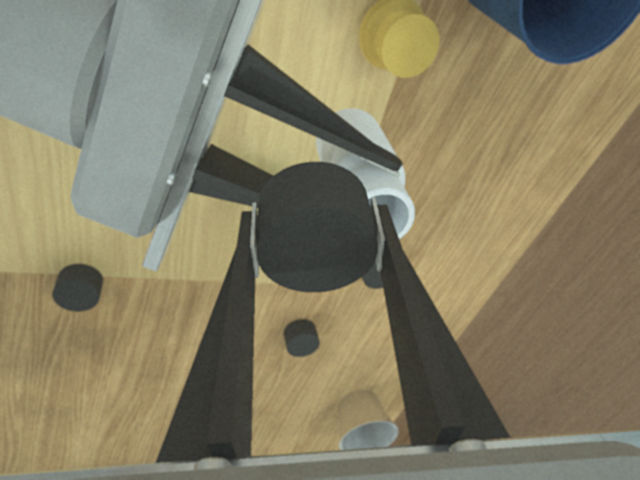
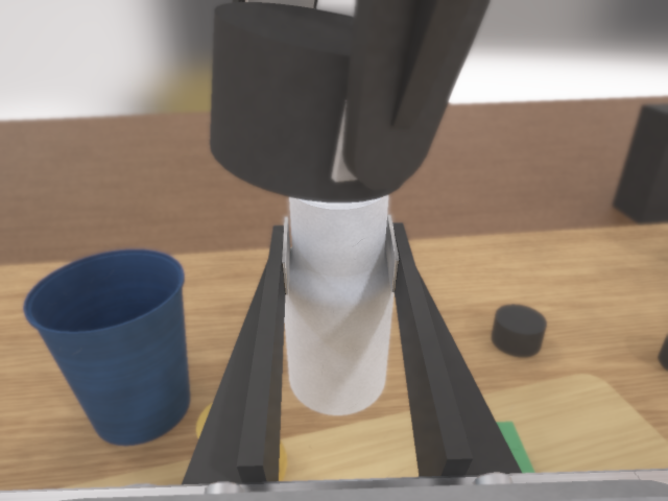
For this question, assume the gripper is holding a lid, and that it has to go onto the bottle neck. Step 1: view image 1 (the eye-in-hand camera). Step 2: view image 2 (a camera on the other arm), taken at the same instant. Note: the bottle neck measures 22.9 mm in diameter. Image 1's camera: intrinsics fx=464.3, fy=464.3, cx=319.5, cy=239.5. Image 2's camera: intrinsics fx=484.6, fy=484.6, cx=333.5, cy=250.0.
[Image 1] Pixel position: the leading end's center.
(313, 206)
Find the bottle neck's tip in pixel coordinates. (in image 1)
(381, 219)
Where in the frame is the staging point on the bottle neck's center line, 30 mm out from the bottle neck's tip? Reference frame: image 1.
(405, 275)
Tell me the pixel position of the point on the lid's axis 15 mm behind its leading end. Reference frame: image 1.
(317, 245)
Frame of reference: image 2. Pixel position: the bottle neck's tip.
(338, 181)
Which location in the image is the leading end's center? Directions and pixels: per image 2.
(310, 155)
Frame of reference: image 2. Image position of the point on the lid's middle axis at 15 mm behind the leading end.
(327, 50)
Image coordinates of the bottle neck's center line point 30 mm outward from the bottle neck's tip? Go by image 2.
(340, 40)
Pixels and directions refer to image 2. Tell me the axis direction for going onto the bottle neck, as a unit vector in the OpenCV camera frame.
[0.00, 0.81, 0.59]
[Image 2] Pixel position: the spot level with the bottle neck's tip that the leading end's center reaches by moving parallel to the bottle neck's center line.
(313, 264)
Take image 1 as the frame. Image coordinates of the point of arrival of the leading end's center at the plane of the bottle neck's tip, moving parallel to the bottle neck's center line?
(306, 171)
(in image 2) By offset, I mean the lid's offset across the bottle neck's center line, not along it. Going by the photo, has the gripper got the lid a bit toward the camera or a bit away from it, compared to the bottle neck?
A bit toward the camera, 30.6 mm.
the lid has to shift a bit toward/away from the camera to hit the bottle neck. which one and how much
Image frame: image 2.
away, 30.6 mm
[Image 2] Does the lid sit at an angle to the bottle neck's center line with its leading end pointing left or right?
left
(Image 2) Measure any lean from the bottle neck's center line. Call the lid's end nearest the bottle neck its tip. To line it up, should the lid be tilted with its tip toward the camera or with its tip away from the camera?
Tilt it 2° with its tip away from the camera.
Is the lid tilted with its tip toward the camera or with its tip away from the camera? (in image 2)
It's tilted 2° with its tip toward the camera.
